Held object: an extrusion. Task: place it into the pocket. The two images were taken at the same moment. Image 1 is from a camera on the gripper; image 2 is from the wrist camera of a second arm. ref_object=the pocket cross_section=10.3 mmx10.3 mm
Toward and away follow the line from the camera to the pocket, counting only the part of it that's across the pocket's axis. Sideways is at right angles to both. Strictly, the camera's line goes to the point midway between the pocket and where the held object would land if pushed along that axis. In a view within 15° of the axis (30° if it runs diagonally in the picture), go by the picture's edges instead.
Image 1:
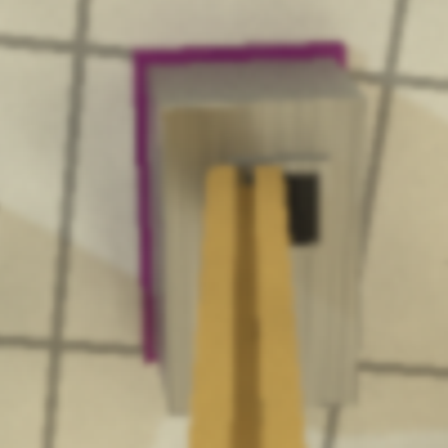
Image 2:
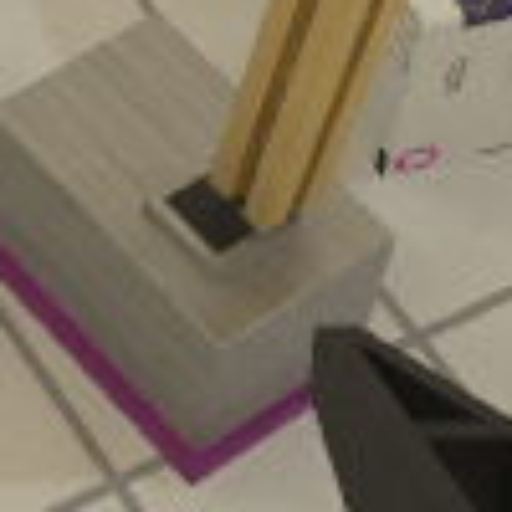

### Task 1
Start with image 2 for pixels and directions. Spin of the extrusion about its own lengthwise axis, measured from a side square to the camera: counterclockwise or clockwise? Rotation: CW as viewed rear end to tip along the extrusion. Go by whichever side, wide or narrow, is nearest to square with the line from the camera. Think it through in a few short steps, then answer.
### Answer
Across its tip, its midline runs from [237, 164] to [292, 217]
Square to the camera, that would run from [225, 177] to [303, 204]
So it's rolled about 33° clockwise
=> clockwise
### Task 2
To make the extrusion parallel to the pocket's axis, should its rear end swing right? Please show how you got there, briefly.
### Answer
Tip at [264, 191]
20 mm back along its center line: [306, 78]
If it were straight, that would be at [288, 86]
The difference has a component of 15.7 px right
At about 8.85 px/mm, that's 15.7 / 8.85 = 1.8 mm
Its rear end leans asin(1.8 / 20) = 5° that way, so its tip points left
=> no
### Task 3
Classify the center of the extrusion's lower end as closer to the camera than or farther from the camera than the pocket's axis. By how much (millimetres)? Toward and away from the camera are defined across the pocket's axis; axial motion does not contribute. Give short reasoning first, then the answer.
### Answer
Image 2: tip at [264, 191], pocket at [221, 207]
Image 1: tip at [245, 202], pocket at [283, 210]
Let g be the gap along the axis, d the offset away from image 2's camera, and s the offset to the right in image 2
s ≈ 4.6 mm
In image 2 it looks 3.0 mm out along the axis: 0.61 g + 0.79 d - 0.01 s = 3.0
In image 1 it looks -4.2 mm across the axis (right is positive): -0.97 d - 0.23 s = -4.2
Solving: g = 0.8 mm, d = 3.2 mm
=> 3.2 mm farther
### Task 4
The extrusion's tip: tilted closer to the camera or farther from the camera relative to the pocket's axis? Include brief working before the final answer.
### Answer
Tip at [264, 191]
20 mm back along its center line: [306, 78]
If it were straight, that would be at [288, 86]
The difference has a component of 11.5 px farther from the camera
At about 6.62 px/mm, that's 11.5 / 6.62 = 1.7 mm
Its rear end leans asin(1.7 / 20) = 5° that way, so its tip points closer to the camera
=> closer
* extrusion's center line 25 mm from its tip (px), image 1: [245, 260]
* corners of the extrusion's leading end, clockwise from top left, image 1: [207, 166], [281, 166], [281, 237], [209, 238]
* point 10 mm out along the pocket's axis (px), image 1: [294, 232]
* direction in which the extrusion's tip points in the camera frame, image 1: [0.01, -0.44, 0.90]
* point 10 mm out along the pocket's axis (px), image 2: [232, 157]
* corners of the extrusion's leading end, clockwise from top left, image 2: [207, 180], [267, 149], [321, 201], [261, 234]
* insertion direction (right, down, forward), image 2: [0.04, 0.56, 0.83]
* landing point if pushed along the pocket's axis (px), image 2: [263, 195]
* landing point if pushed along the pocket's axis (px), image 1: [244, 200]
